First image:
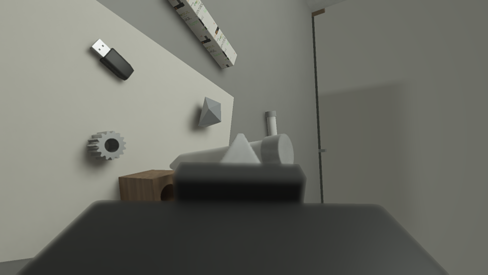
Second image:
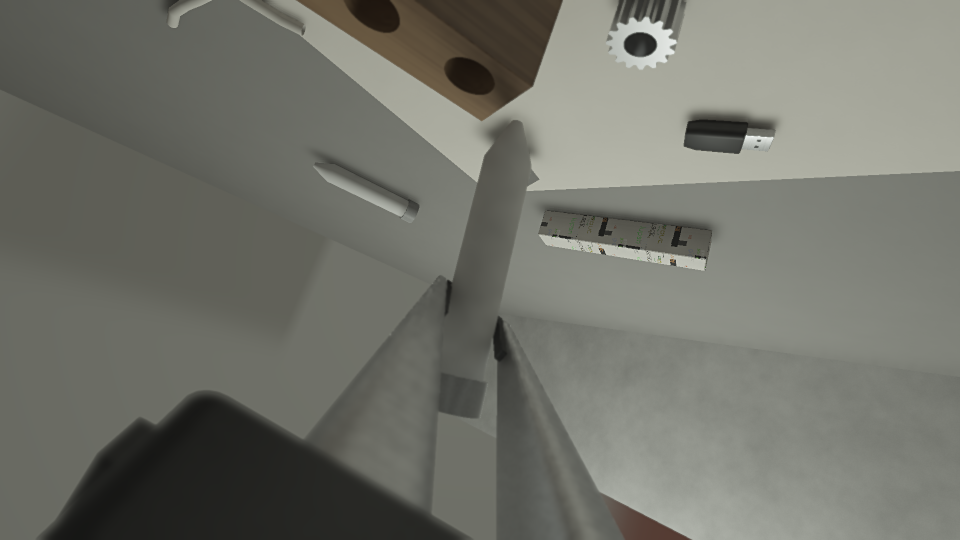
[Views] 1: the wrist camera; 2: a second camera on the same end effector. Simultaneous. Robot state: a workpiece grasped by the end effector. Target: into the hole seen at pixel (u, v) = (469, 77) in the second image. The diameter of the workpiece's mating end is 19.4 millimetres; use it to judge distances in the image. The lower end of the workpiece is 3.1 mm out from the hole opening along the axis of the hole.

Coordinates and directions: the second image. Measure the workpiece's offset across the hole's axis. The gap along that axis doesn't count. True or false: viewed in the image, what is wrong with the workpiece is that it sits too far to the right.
True
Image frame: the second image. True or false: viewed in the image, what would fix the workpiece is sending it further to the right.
False
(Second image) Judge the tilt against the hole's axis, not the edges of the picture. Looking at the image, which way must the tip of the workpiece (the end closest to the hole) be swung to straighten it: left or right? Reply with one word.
right
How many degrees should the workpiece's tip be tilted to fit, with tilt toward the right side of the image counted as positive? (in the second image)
5°
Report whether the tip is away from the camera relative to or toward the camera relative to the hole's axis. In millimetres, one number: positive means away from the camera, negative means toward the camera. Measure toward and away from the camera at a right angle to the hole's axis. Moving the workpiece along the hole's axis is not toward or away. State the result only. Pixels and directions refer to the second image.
11.8
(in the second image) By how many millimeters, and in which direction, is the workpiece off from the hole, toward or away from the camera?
11.8 mm away from the camera
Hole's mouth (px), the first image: [169, 195]
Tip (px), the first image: [171, 166]
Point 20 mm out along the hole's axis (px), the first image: [185, 196]
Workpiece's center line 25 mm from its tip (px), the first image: [190, 163]
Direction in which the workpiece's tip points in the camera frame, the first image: [-0.82, 0.15, 0.55]
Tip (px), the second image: [517, 123]
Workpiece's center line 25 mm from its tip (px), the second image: [503, 180]
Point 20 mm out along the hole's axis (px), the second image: [451, 122]
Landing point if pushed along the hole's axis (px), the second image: [519, 116]
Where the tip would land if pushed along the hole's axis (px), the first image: [169, 166]
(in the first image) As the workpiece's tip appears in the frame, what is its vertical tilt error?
Tip tilted down
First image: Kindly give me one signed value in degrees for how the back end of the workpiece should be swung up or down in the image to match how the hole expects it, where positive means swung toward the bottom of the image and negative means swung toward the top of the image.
+5°
